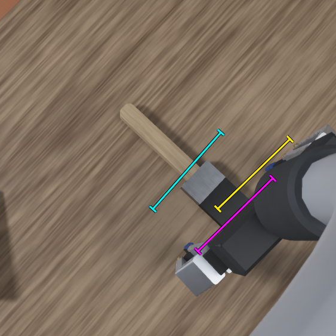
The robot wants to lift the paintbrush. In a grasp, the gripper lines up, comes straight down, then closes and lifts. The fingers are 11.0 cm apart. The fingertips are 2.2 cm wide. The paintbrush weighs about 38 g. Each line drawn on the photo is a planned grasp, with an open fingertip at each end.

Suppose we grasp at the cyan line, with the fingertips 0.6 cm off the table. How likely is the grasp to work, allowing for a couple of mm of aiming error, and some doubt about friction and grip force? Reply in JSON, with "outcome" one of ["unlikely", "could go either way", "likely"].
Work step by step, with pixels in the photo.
Open fingertips: [152, 209] and [220, 132]
Way in: clear.
The fingers overlap it by 0.7 cm from their tips.
Width at the pads: 3.8 cm
Once gripped, the pads press on it head-on.
Weight: about 38 g
Center of mass: [192, 173], 0.3 cm horizontally from the middle of where it's gripped
The pads can hold that.
Answer: {"outcome": "likely"}
